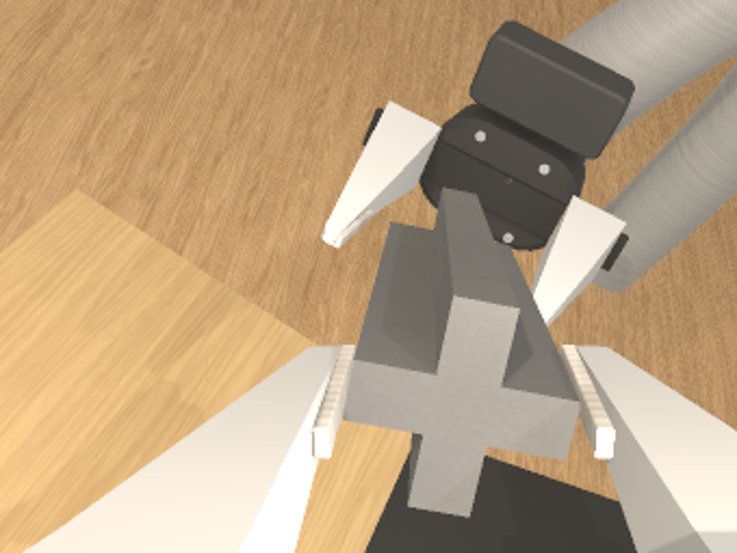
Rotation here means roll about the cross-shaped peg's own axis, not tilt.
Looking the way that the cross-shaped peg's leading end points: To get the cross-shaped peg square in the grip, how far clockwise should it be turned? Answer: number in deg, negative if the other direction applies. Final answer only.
-12
